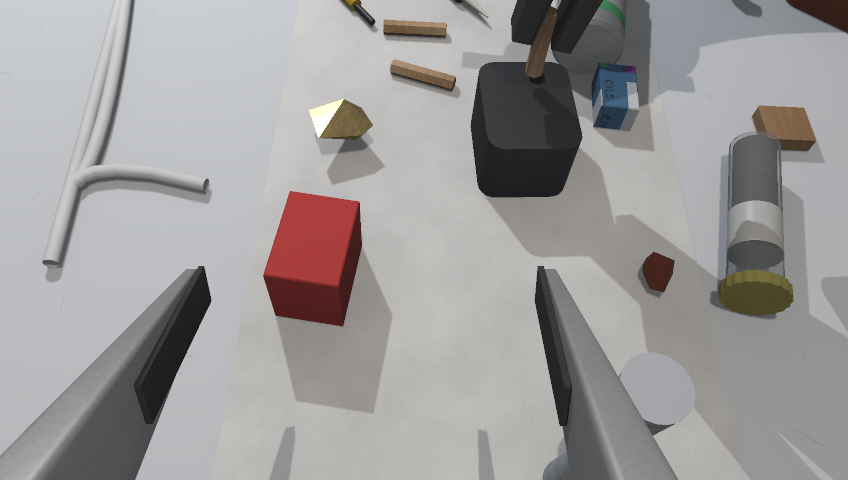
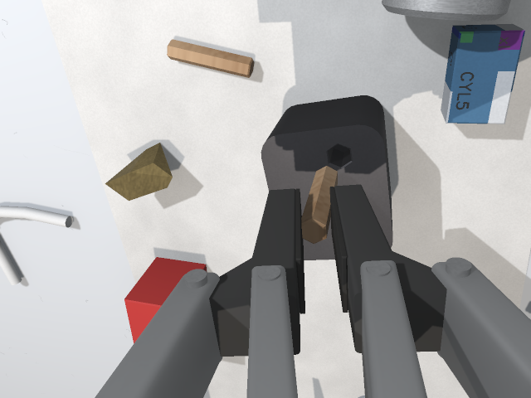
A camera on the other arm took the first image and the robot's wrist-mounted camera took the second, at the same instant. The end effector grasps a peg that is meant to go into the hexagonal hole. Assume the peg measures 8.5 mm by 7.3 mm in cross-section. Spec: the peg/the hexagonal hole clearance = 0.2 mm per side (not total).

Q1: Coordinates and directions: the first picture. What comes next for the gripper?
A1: Twist the peg 6° anticlockwise, as seen from its tail end. Shift the peg 0.0027 m to the right and 0.0051 m away from the viewer. Then guide it straight in.

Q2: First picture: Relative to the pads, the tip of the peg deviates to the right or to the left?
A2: right

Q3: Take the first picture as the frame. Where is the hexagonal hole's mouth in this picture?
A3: (537, 77)

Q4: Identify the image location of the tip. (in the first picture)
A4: (533, 72)

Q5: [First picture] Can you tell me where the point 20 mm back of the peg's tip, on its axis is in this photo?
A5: (541, 40)

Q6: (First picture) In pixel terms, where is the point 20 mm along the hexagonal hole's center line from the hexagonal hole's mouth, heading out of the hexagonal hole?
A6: (545, 46)

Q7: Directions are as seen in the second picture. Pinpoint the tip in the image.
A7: (327, 176)

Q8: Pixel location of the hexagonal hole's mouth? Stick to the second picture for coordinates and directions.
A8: (339, 156)

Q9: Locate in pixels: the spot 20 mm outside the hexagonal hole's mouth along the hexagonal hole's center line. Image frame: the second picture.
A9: (334, 181)

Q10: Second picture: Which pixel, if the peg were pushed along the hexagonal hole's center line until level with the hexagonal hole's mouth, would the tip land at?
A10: (329, 167)

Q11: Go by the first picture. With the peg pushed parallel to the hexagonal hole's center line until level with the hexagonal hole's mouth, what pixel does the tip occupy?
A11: (530, 83)
